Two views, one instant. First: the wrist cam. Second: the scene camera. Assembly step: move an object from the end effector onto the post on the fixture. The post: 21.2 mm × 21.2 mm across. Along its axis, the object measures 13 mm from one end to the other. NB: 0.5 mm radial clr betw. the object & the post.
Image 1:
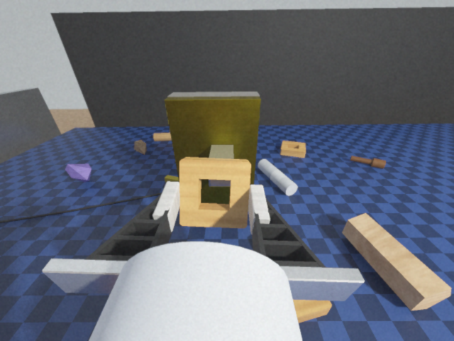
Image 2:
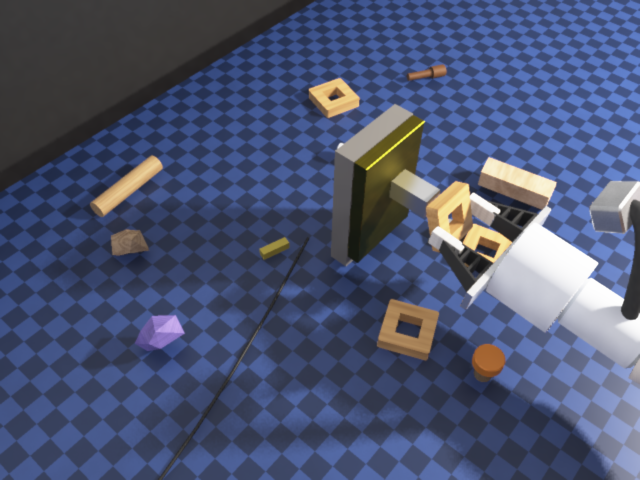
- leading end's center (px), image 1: [215, 189]
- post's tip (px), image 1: [221, 177]
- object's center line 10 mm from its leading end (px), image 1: [214, 193]
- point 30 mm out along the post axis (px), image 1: [219, 201]
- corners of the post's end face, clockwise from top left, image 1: [209, 167], [232, 167], [232, 186], [210, 186]
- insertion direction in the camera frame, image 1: [0.01, -0.53, 0.85]
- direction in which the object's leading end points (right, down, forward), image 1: [0.01, -0.19, 0.98]
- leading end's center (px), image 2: [444, 216]
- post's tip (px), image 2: [433, 204]
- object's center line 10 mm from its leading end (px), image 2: [453, 218]
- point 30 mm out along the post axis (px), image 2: [460, 221]
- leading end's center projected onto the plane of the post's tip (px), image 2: [430, 207]
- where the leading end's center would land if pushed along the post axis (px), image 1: [216, 178]
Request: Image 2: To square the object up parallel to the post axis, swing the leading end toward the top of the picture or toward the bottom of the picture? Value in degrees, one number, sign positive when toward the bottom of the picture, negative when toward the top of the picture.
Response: -13.8
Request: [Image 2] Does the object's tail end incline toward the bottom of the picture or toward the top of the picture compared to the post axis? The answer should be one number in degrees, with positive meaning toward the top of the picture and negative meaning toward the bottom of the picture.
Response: 13.8
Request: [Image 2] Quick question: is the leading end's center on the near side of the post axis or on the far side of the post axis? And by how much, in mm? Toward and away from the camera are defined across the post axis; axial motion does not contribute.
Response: near side, 1.4 mm
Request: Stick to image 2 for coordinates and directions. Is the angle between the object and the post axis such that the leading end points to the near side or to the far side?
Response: far side
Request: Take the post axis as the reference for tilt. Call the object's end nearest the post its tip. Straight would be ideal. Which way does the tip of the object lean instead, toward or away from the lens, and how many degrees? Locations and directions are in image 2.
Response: Away from the lens, 15.8°
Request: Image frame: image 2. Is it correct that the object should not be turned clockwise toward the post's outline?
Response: Yes
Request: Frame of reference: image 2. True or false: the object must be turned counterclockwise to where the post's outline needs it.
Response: True
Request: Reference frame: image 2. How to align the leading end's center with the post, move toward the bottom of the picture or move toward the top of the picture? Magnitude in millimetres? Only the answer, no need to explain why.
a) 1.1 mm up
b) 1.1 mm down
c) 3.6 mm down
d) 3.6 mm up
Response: d
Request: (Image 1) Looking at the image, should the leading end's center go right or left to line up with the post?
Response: right
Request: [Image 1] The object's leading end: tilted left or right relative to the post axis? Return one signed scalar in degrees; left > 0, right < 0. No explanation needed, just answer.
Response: -1.6
